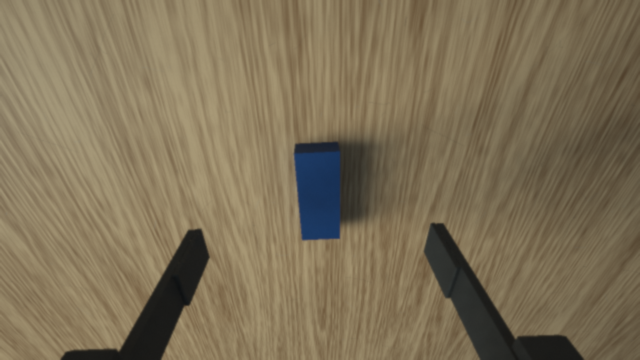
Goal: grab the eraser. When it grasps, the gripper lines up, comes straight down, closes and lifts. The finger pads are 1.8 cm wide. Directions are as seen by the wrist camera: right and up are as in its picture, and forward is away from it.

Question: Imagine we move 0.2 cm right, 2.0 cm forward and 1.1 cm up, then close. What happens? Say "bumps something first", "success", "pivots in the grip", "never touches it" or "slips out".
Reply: never touches it

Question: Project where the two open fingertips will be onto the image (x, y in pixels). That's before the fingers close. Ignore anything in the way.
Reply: (224, 214) and (416, 210)
